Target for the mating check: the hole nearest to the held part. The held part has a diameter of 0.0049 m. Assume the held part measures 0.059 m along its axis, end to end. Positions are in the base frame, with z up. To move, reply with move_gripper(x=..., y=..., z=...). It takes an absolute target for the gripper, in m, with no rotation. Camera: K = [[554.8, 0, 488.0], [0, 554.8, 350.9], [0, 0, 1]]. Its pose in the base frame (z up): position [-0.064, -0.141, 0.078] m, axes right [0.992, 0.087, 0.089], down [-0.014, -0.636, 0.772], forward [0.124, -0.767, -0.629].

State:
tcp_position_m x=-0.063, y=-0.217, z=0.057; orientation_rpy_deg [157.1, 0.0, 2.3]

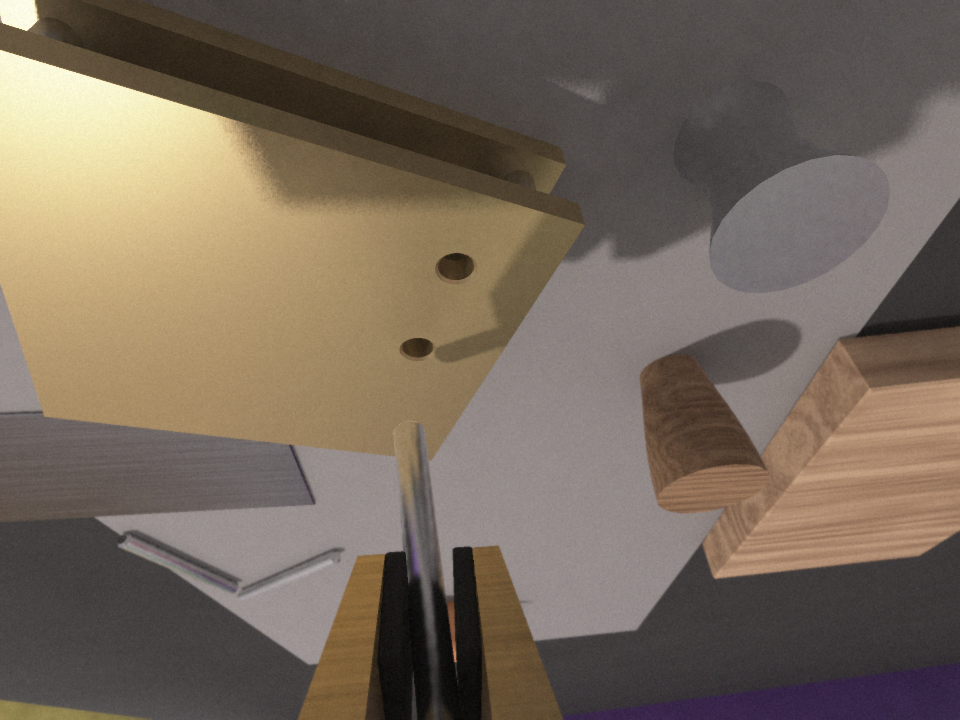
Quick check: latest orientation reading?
[157.1, 0.0, 2.3]
